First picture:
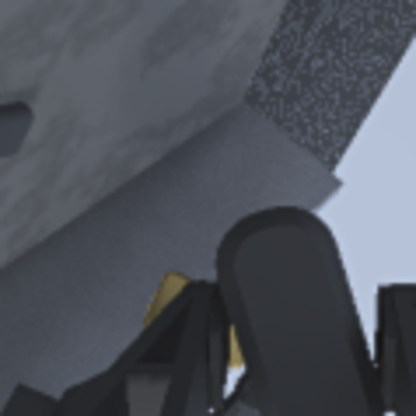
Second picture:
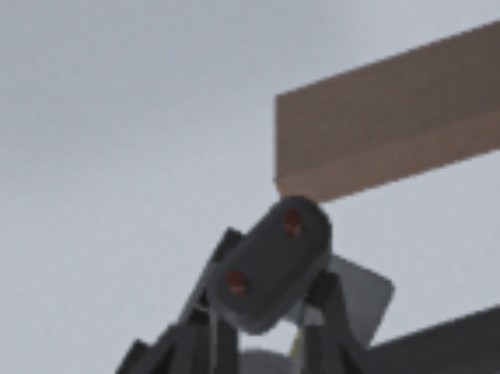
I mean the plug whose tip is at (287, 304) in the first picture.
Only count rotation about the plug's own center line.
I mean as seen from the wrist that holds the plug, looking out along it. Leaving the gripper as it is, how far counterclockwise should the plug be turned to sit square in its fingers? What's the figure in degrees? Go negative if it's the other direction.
-18
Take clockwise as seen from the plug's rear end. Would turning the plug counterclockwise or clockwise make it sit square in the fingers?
Clockwise
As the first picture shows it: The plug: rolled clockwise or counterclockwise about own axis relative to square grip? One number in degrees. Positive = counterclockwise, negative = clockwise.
18
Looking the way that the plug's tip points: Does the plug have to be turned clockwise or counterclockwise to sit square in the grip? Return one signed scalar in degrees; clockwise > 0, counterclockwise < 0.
18
